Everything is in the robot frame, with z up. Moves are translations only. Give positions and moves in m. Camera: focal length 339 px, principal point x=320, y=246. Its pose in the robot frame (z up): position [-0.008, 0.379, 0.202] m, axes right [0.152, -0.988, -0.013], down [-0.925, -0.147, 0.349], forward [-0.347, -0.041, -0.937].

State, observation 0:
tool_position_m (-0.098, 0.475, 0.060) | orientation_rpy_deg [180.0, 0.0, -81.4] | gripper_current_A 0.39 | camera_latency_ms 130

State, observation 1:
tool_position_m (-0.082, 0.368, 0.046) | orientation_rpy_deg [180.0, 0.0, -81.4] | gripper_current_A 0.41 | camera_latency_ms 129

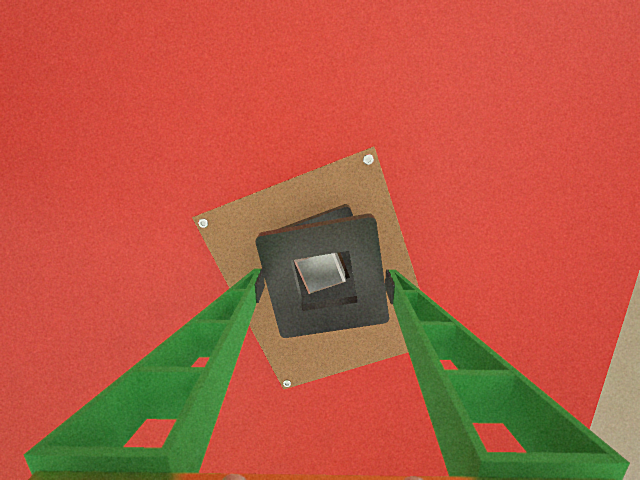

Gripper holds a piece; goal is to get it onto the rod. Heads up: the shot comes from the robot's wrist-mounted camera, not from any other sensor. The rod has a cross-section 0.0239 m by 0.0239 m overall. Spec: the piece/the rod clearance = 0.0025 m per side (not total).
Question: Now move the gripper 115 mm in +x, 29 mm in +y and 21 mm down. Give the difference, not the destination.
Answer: (0.115, 0.029, -0.021)

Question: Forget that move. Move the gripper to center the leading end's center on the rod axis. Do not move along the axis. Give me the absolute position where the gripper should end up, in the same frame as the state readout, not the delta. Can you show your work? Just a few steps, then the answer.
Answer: Now at (-0.082, 0.368, 0.046)
Move by (-0.008, 0.002, 0.000)
x: -0.082 - 0.008 = -0.090
y: 0.368 + 0.002 = 0.370
z: 0.046 + 0.000 = 0.046
Answer: (-0.090, 0.370, 0.046)
